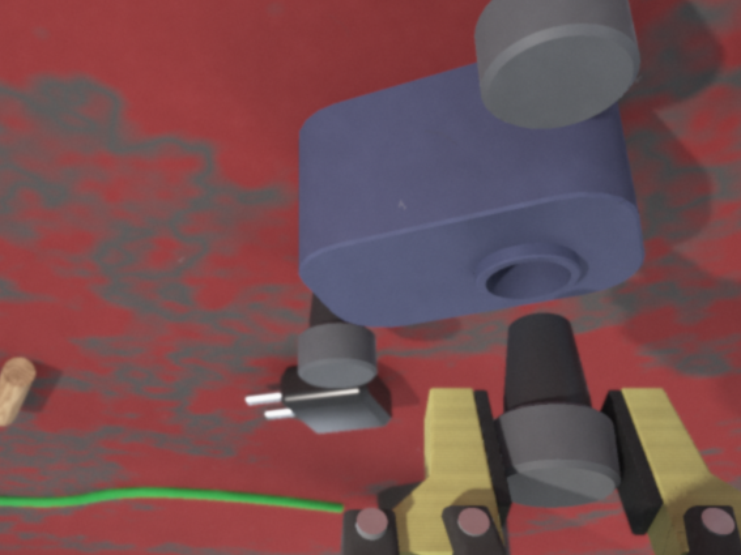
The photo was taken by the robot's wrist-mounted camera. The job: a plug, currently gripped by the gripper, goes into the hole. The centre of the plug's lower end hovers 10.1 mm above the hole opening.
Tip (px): [539, 328]
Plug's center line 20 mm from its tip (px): [548, 426]
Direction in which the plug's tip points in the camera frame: [0.07, -0.86, 0.51]
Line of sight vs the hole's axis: 64°
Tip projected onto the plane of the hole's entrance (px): [533, 280]
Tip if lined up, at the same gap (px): [533, 329]
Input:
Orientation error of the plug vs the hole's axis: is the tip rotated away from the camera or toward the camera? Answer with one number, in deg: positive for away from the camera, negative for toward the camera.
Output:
8
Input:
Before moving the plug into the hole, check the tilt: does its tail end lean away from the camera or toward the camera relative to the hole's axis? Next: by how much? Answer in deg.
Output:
Toward, 8°
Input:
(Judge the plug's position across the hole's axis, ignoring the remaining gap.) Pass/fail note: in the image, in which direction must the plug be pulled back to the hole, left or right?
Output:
Left
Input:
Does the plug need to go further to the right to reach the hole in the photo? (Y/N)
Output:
N
